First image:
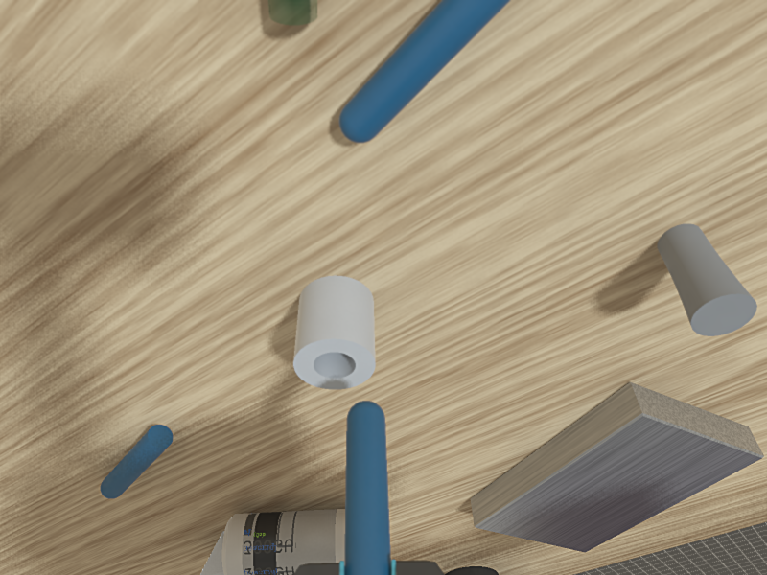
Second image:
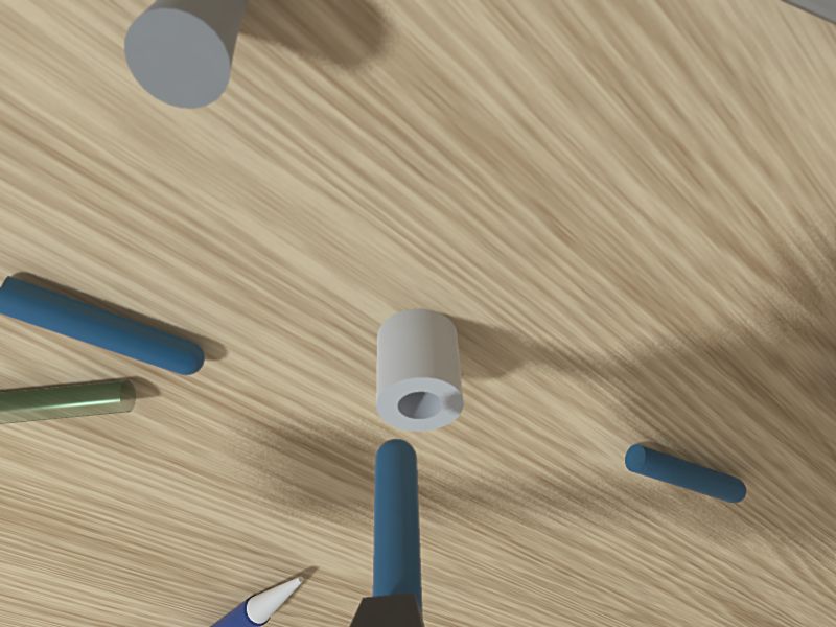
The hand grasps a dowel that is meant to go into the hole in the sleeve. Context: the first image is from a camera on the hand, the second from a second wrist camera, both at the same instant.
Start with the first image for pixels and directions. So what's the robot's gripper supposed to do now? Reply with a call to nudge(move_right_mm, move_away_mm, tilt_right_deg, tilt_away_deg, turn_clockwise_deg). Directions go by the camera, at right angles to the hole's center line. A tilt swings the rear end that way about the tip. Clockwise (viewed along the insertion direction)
nudge(-7.3, 4.6, 0, 0, 0)
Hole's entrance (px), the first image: (334, 365)
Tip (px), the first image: (365, 404)
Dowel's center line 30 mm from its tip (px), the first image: (367, 540)
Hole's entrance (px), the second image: (420, 405)
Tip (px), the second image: (396, 442)
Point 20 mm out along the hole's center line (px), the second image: (423, 484)
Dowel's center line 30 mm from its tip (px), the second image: (397, 590)
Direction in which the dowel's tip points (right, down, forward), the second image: [-0.03, -0.70, 0.71]
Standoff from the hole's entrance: 14.2 mm
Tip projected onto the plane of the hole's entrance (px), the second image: (395, 387)
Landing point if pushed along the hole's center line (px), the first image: (365, 353)
